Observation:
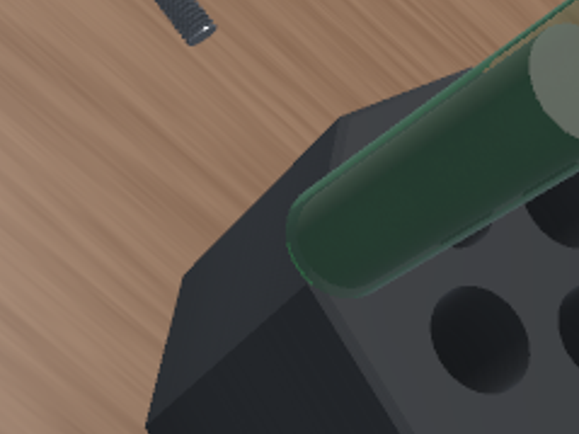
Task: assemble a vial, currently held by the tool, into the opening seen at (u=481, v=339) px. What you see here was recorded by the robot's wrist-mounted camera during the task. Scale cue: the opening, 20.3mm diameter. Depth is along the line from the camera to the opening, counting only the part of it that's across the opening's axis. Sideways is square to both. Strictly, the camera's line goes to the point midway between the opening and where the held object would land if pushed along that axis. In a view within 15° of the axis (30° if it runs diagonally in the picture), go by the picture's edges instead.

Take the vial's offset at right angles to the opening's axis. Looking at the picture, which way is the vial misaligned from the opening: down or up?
Up
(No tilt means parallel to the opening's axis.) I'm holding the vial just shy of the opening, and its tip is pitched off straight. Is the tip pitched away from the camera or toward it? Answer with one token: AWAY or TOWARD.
AWAY
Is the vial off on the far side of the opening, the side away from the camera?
No
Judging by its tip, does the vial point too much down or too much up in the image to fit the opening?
up
